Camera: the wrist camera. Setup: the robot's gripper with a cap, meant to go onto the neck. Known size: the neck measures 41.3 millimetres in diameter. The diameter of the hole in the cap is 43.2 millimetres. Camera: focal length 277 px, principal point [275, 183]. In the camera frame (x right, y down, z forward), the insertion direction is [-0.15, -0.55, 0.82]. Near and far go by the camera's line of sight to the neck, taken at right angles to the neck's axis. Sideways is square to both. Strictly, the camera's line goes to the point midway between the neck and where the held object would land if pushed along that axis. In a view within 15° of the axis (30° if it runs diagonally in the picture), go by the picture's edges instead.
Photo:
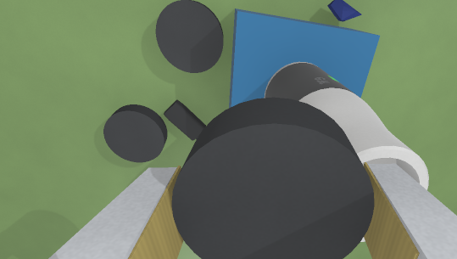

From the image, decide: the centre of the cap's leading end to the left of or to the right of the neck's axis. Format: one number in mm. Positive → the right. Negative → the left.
-23.8

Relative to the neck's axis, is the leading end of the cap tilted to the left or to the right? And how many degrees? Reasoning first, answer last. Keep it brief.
Leading end at [272, 179]
10 mm back along its center line: [273, 201]
If it were straight, that would be at [278, 200]
The difference has a component of 4.6 px to the left
At about 3.94 px/mm, that's 4.6 / 3.94 = 1.2 mm
Its back end leans asin(1.2 / 10) = 7° that way, so its leading end points to the right
So: right, 7°

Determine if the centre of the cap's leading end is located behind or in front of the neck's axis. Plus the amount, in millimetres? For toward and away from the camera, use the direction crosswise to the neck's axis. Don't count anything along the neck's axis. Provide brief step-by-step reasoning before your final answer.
Leading end at [272, 179], neck at [372, 200]
Gap along the axis ≈ 6.2 mm
Pushed straight on, it lands at [270, 168]
Its miss has a component of 75.8 px toward the viewer
Scale that way ≈ 2.43 px/mm
Offset = 75.8 / 2.43 = 31.2 mm
So: in front, 31.2 mm
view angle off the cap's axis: 33°
